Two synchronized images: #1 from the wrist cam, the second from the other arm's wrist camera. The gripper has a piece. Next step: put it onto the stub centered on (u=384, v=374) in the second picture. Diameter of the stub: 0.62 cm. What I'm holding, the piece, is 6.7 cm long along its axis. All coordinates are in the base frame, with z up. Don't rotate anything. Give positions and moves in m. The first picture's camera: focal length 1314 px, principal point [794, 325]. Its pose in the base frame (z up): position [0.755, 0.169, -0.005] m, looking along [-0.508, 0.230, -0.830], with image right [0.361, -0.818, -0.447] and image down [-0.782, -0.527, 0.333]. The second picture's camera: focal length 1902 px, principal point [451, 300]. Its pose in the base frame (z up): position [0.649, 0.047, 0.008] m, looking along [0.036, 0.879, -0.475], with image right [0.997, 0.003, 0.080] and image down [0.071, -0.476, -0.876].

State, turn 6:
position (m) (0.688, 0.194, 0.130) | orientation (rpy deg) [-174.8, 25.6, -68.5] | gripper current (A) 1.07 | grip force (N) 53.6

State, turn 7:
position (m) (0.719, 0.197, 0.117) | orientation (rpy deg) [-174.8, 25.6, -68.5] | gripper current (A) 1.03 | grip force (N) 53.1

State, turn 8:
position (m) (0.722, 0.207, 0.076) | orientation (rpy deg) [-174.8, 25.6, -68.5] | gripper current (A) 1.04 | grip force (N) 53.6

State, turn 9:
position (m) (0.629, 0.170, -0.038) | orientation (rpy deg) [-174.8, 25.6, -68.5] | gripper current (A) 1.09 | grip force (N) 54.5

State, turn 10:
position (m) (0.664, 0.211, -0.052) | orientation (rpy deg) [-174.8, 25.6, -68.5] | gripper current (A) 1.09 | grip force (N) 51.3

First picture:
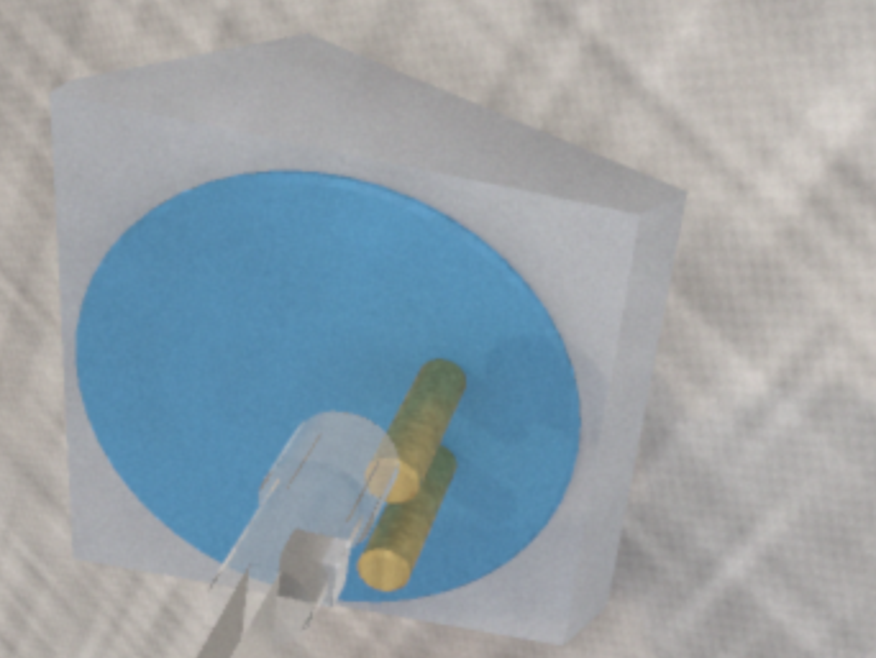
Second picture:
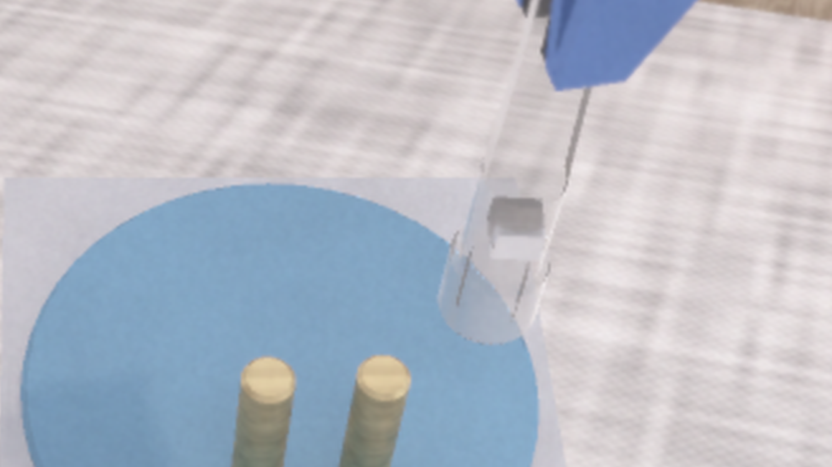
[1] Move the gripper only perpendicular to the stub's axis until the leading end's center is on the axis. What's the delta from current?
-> (-0.010, -0.004, -0.001)
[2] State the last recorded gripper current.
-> 1.09 A
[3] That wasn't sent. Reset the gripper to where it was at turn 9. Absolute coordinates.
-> (0.629, 0.170, -0.038)
